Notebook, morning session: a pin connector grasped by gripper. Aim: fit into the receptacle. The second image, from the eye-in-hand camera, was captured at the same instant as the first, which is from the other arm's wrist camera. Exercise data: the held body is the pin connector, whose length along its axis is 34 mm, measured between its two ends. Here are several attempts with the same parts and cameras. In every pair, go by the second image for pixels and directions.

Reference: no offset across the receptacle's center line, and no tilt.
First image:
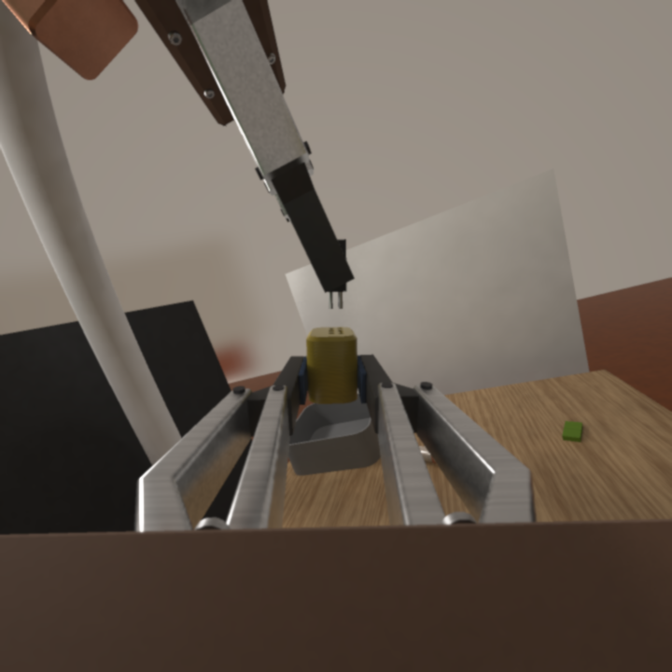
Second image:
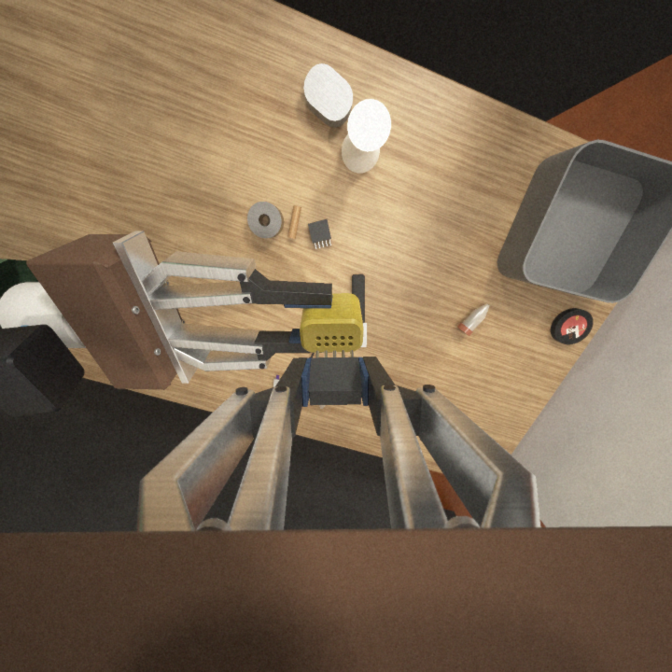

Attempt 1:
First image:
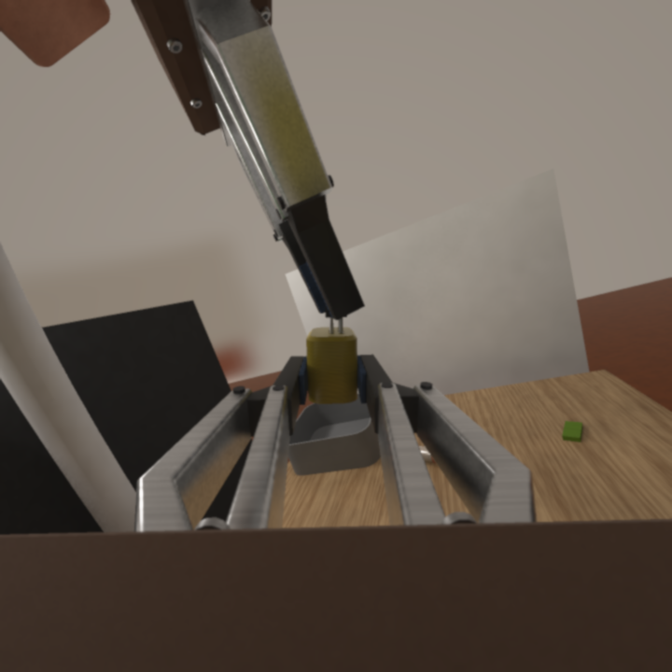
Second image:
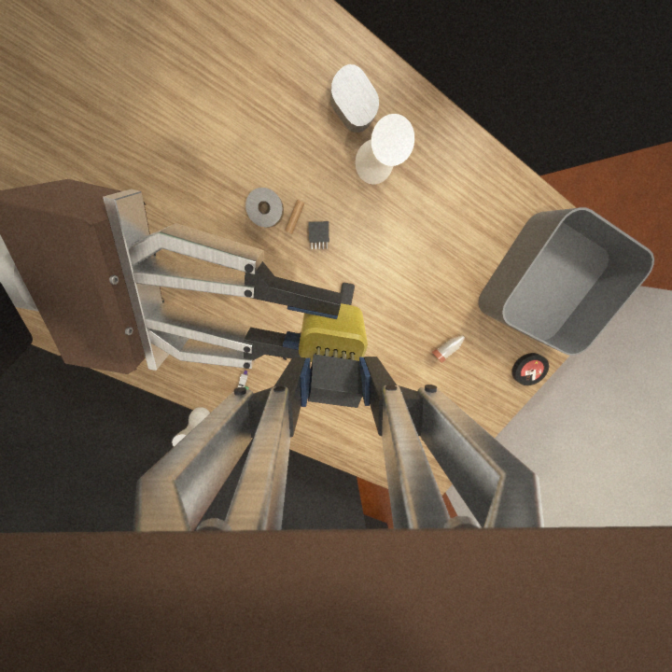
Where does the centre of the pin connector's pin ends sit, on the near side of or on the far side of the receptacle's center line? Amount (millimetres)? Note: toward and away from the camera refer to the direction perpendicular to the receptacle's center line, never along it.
0.0 mm
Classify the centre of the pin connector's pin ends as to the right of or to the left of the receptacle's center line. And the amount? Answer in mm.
0.0 mm
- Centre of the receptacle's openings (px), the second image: (334, 354)
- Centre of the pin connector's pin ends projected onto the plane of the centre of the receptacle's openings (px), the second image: (334, 354)
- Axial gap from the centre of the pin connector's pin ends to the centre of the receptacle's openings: 0.2 mm

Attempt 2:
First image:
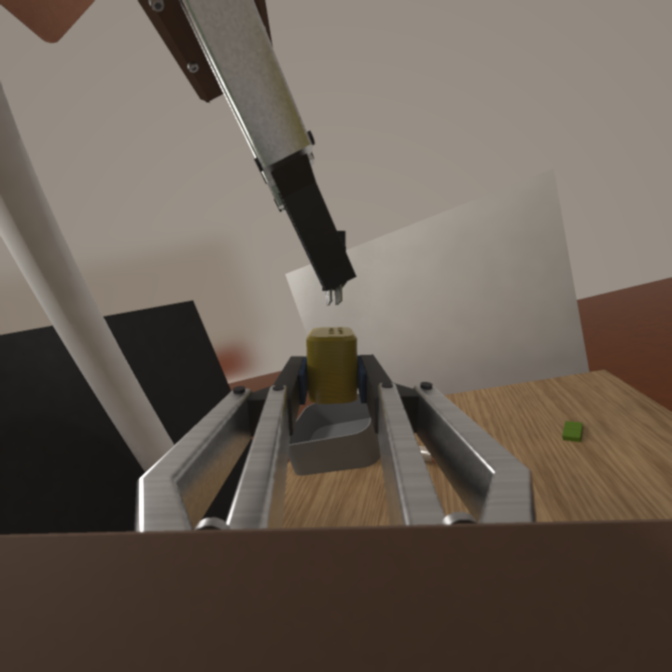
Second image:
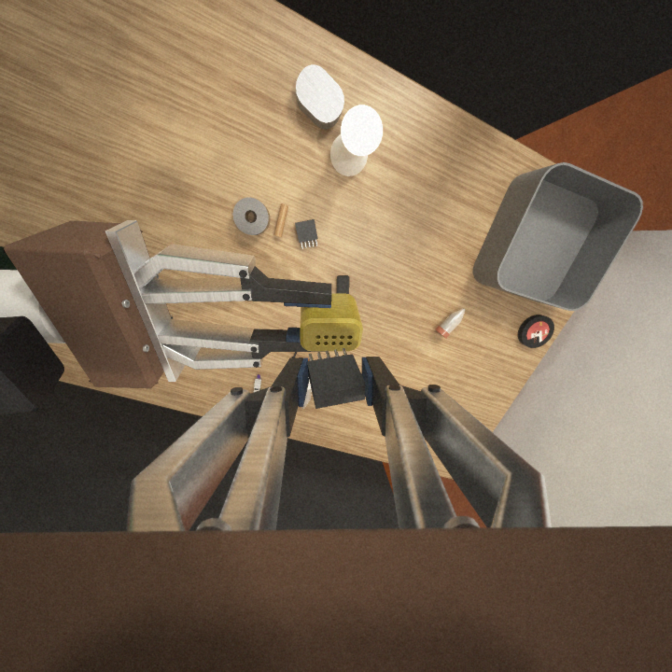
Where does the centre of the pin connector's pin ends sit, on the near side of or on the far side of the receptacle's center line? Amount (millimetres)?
Near side, 1.7 mm
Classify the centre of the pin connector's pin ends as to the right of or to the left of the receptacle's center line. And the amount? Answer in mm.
Left, 5.1 mm
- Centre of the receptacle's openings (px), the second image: (333, 340)
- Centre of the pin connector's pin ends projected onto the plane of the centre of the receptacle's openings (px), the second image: (325, 339)
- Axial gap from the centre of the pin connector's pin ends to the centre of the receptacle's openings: 15.4 mm
